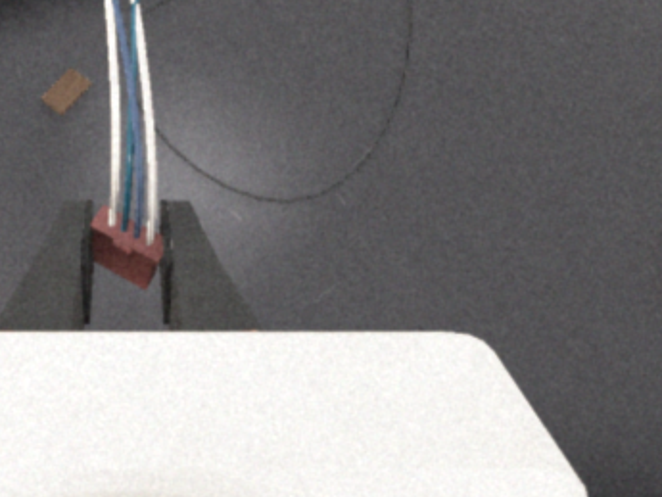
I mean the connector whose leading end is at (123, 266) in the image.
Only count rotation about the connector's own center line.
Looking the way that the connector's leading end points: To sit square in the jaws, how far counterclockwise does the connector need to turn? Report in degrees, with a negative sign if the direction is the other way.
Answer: 29
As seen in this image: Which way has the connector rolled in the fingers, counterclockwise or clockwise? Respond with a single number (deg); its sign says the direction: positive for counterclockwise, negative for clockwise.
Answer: -29
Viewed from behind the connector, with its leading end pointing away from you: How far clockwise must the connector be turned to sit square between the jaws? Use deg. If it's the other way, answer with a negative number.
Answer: -29
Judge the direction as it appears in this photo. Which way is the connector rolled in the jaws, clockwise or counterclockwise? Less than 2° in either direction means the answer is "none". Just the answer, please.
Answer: Clockwise
